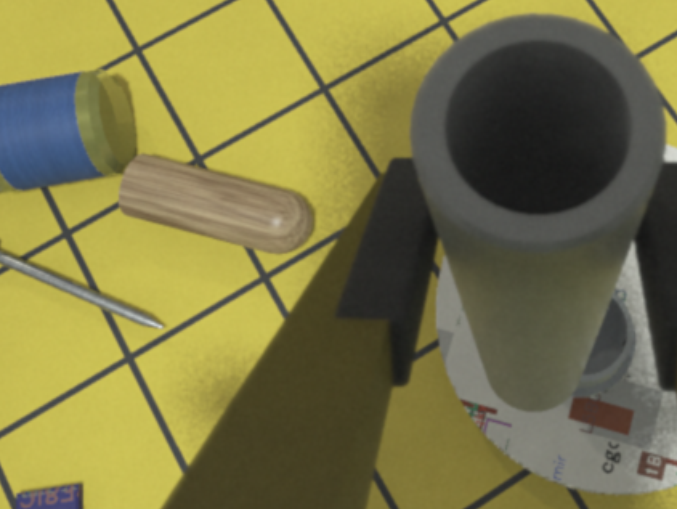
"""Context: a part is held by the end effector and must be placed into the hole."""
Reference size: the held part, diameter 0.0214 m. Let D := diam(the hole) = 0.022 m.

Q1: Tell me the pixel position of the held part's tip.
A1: [533, 361]

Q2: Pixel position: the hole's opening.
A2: [582, 329]

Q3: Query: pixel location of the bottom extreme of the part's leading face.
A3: [534, 412]

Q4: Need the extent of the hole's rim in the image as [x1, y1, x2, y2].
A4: [538, 286, 627, 374]

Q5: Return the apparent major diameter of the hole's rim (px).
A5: 90 px

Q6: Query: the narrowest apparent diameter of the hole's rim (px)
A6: 88 px

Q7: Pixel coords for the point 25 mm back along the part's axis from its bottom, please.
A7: [534, 343]

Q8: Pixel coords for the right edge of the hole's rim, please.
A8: [627, 329]

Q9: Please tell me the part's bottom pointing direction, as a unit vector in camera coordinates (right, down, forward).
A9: [0.00, 0.32, 0.95]

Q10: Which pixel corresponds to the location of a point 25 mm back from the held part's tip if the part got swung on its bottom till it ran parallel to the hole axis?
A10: [534, 342]

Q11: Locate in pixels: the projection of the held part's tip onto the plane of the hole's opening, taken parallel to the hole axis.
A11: [533, 377]

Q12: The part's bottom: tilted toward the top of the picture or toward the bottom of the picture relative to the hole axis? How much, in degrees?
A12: 0 degrees

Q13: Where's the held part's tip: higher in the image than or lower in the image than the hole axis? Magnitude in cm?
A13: Lower, 1.15 cm

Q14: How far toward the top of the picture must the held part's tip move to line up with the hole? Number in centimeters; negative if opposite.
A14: 1.15
